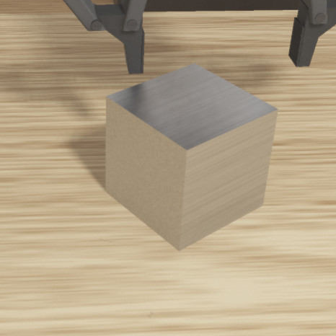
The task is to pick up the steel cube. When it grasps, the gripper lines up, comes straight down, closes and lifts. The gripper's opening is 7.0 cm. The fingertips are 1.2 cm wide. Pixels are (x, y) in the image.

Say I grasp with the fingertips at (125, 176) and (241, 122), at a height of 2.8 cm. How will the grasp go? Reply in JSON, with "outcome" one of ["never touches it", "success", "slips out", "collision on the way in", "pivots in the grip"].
{"outcome": "success"}
